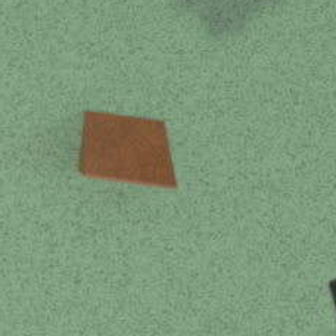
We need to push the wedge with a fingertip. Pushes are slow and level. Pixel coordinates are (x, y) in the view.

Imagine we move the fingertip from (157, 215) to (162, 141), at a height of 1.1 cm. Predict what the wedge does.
It slides, and turns counterclockwise by about 40° (seen from above).

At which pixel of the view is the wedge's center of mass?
(123, 155)

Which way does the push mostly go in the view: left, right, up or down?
up
